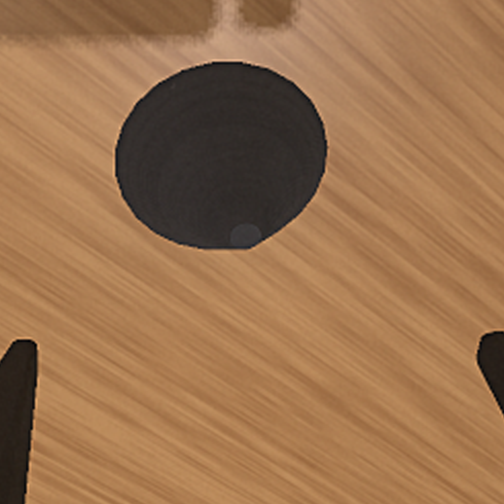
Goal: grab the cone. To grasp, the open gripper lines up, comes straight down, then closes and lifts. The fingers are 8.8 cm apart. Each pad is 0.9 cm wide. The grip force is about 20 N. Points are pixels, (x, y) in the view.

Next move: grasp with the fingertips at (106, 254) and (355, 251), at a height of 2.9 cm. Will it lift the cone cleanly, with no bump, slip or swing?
No.
